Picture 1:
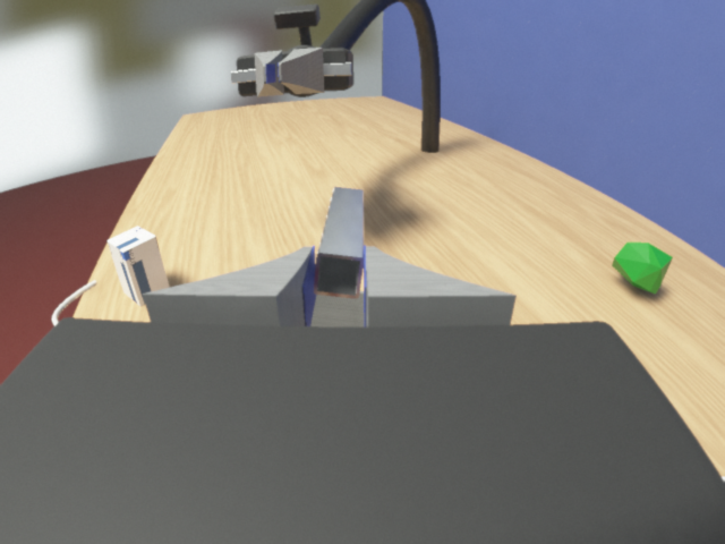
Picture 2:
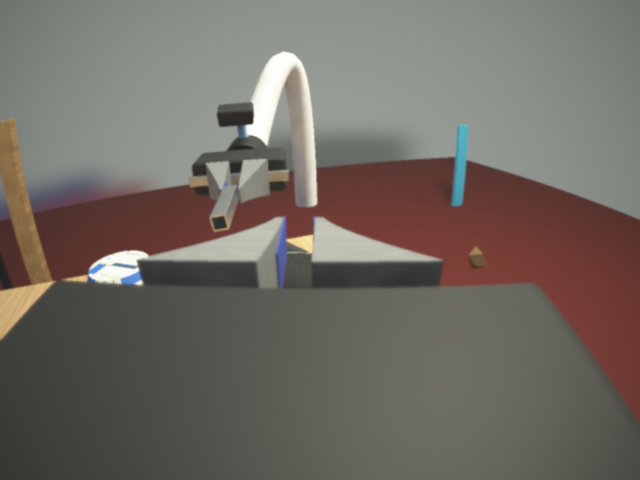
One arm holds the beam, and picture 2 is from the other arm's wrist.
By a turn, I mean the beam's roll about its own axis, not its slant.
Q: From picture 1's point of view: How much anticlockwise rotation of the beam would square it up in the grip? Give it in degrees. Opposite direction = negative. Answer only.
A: 7
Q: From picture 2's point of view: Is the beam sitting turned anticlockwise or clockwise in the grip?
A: anticlockwise
